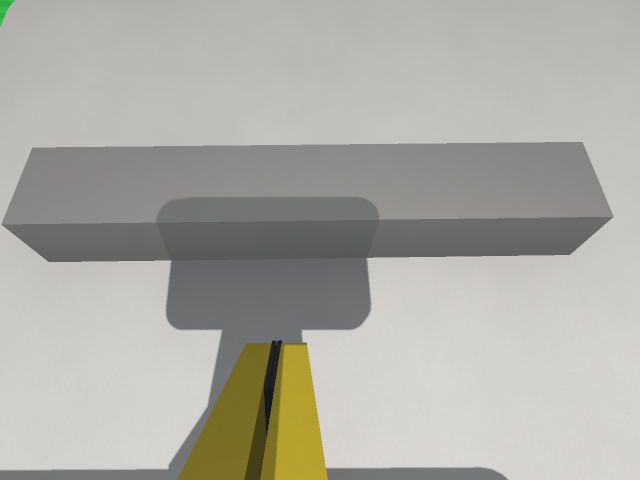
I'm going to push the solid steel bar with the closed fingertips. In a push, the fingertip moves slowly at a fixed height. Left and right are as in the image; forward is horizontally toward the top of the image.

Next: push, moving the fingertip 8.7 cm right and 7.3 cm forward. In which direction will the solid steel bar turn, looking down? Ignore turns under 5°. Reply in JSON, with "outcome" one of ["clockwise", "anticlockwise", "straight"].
{"outcome": "anticlockwise"}

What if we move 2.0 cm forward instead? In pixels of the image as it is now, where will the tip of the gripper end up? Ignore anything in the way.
(281, 292)

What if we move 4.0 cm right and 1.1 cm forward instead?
(429, 325)

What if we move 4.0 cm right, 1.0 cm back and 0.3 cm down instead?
(437, 412)

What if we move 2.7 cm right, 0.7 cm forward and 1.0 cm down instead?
(376, 350)
